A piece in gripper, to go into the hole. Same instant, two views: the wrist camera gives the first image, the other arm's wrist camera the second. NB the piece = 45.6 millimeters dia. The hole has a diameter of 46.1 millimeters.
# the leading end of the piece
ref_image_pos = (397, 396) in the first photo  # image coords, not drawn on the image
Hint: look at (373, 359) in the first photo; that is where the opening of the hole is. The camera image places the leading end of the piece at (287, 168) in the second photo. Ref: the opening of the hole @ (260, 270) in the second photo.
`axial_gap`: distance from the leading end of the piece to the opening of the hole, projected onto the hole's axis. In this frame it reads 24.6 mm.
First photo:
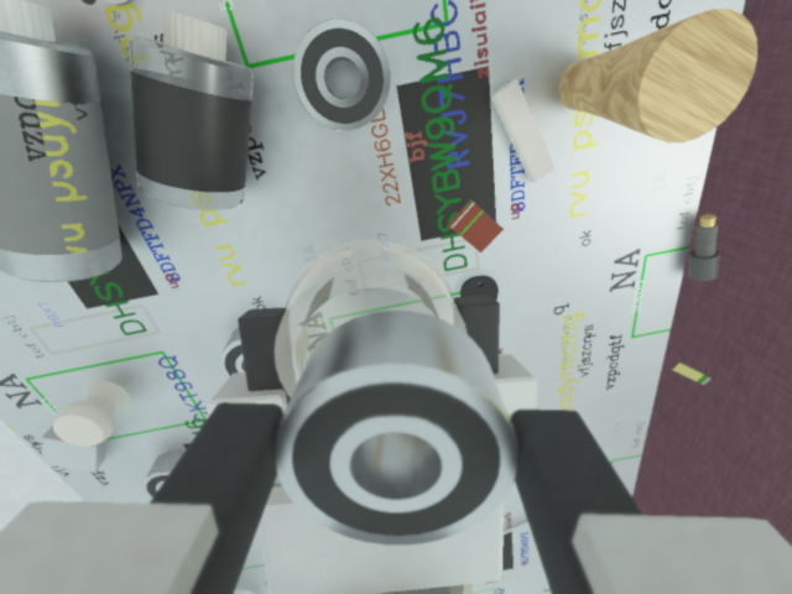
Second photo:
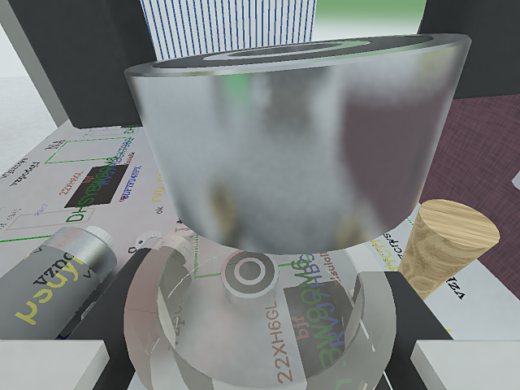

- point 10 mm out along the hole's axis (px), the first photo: (374, 378)
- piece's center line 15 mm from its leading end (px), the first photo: (396, 445)
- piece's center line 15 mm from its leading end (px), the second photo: (284, 86)
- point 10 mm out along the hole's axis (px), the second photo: (260, 238)
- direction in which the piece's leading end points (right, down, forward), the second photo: [0.09, 0.83, 0.55]
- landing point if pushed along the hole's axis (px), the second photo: (281, 255)
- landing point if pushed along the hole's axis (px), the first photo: (390, 344)

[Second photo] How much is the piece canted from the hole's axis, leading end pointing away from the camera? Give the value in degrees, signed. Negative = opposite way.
1

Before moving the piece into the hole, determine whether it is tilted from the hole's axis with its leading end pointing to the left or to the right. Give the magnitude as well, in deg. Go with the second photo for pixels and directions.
5° right

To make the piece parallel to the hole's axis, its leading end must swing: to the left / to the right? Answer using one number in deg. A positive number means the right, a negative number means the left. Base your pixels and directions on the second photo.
-5

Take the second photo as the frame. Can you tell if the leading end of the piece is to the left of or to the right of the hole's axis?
right

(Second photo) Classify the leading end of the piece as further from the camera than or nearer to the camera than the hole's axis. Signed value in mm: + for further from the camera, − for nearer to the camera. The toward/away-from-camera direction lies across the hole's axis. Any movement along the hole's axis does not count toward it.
5

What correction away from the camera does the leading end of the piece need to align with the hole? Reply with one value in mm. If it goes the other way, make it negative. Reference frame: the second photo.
-5
